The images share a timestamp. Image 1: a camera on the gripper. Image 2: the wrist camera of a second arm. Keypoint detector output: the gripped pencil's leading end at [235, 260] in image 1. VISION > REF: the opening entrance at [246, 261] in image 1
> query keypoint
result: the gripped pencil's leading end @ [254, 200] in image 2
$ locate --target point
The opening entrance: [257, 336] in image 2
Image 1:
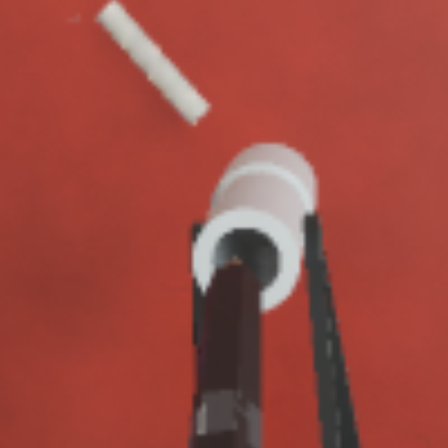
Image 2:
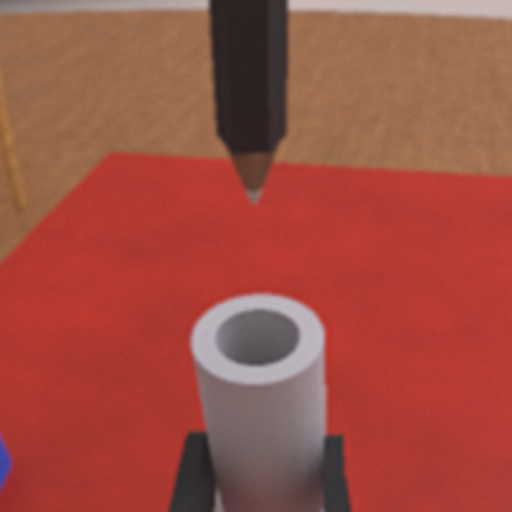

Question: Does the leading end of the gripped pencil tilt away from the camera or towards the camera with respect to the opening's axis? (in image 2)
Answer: away
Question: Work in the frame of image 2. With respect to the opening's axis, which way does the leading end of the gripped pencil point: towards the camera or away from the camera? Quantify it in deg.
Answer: 10° away
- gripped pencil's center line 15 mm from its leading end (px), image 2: [251, 110]
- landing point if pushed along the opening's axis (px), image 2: [262, 314]
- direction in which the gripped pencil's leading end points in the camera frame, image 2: [-0.04, 0.79, 0.61]
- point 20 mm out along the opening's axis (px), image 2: [248, 224]
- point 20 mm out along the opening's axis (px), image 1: [237, 289]
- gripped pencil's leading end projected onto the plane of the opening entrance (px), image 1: [245, 234]
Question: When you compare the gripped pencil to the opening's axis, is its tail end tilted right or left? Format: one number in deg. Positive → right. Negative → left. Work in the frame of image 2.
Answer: 1
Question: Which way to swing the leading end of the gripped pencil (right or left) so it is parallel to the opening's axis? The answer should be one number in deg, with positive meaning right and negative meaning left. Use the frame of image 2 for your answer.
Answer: 1
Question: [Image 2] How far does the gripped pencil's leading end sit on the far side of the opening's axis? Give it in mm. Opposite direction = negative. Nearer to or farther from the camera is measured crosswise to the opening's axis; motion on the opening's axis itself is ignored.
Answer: 5
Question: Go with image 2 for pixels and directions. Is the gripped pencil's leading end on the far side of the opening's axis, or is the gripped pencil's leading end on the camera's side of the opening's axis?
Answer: far side
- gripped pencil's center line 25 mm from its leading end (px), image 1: [231, 326]
